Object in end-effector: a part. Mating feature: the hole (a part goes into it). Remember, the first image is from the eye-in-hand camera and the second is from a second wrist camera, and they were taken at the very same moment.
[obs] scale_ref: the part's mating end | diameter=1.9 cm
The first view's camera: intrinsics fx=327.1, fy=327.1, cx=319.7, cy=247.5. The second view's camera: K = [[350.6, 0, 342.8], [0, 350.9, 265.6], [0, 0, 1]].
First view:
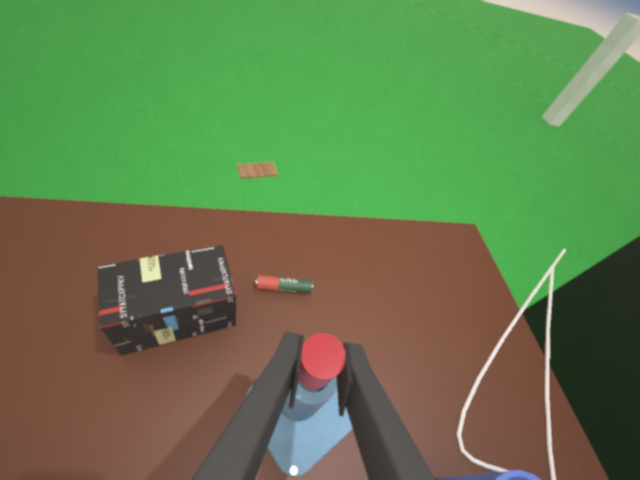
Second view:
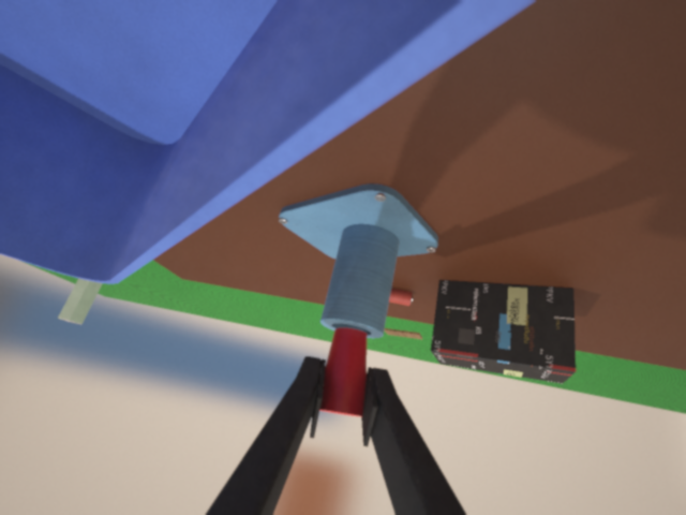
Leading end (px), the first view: (313, 374)
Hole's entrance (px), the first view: (313, 373)
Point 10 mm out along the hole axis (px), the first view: (316, 367)
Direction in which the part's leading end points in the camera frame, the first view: [-0.14, 0.56, 0.82]
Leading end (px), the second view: (350, 332)
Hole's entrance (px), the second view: (351, 329)
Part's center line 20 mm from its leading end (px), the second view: (344, 375)
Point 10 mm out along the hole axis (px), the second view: (346, 350)
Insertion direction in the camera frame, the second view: [0.21, -0.91, 0.36]
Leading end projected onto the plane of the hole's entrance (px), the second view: (351, 329)
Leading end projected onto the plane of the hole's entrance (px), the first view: (312, 375)
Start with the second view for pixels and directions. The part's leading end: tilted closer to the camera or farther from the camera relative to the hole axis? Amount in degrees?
3° farther
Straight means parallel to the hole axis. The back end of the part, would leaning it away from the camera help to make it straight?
Yes
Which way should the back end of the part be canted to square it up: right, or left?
It should be canted left.
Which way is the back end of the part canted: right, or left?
It's canted right.
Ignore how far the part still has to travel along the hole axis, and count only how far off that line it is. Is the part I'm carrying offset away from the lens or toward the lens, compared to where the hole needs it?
It's offset toward the lens.
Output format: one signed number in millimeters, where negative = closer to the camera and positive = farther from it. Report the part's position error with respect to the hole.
-1.3
